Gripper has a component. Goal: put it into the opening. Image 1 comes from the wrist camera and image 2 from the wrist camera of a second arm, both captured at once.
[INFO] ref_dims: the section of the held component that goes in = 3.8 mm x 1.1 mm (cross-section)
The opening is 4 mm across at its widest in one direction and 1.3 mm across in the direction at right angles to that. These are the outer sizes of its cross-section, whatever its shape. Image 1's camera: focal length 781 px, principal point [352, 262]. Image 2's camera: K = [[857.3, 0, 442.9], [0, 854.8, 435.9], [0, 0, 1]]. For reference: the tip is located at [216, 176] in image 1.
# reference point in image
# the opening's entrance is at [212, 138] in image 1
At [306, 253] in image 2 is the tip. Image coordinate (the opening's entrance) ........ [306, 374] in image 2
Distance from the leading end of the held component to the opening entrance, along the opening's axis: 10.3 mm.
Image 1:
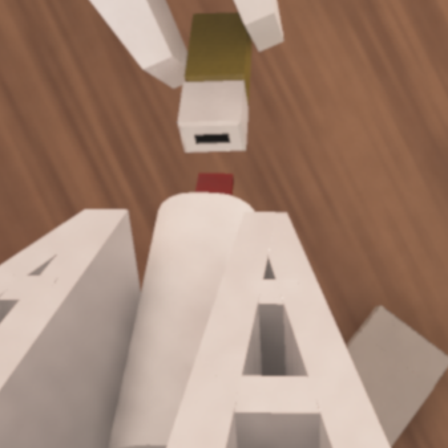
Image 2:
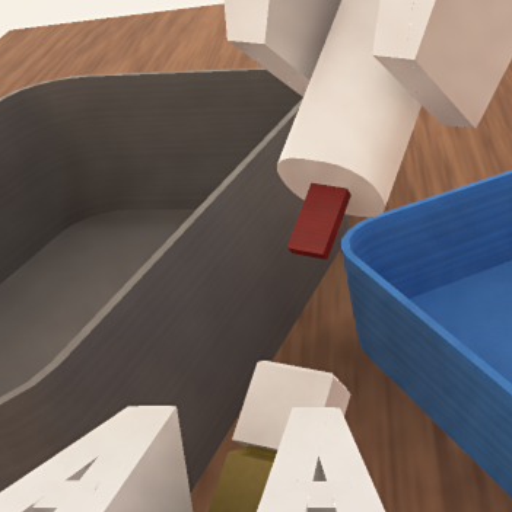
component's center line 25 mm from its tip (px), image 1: [185, 373]
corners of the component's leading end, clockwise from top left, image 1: [198, 172], [233, 173], [234, 180], [199, 179]
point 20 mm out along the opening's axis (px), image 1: [199, 267]
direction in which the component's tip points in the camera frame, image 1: [0.00, -0.78, 0.62]
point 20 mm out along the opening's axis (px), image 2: [365, 186]
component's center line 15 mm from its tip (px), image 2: [358, 115]
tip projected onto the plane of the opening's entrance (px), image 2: [273, 356]
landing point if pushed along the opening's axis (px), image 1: [222, 114]
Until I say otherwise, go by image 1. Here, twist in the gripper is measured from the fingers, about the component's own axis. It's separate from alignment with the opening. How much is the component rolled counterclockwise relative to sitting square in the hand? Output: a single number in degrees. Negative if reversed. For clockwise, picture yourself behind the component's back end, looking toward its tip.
0.0
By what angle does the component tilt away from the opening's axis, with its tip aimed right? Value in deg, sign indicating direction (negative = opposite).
2.7
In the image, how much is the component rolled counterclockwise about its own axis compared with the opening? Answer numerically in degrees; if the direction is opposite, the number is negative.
-1.7
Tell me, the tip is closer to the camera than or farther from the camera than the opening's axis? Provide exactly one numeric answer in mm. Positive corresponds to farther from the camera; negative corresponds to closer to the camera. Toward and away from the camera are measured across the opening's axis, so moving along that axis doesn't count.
-4
